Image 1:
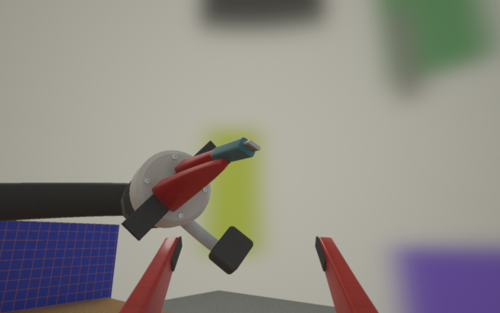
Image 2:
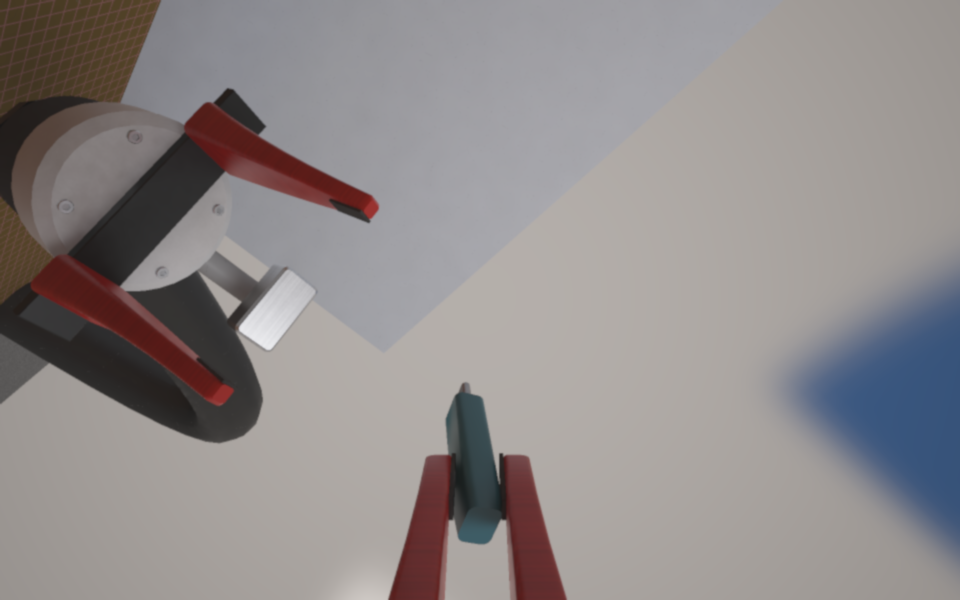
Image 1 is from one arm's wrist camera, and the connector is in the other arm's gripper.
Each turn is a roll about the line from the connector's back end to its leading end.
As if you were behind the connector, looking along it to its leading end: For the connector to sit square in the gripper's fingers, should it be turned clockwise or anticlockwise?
anticlockwise
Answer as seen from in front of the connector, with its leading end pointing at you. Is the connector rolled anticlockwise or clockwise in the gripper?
anticlockwise
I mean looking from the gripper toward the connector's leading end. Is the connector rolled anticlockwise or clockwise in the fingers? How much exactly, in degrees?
clockwise, 19 degrees
